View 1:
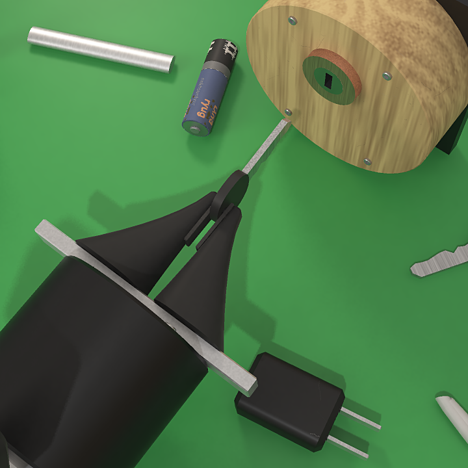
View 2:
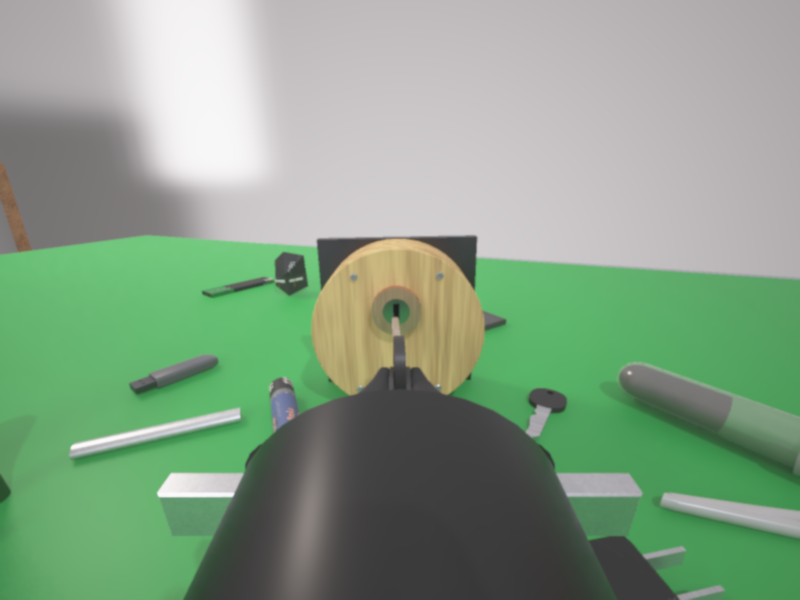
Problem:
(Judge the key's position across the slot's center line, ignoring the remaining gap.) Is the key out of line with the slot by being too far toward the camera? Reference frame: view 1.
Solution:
Yes
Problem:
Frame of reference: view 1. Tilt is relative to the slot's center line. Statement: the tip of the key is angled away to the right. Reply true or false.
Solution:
false
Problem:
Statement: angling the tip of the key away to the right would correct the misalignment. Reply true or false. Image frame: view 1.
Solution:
true
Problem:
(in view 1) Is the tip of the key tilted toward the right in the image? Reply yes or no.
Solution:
no
